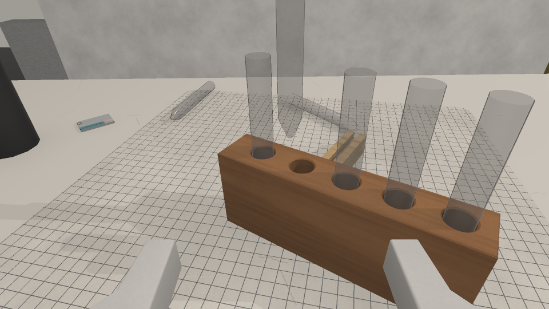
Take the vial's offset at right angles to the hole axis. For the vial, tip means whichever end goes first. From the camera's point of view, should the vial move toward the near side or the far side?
Toward the near side.
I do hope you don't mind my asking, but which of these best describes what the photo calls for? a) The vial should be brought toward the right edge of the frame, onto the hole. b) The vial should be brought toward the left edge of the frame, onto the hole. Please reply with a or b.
a
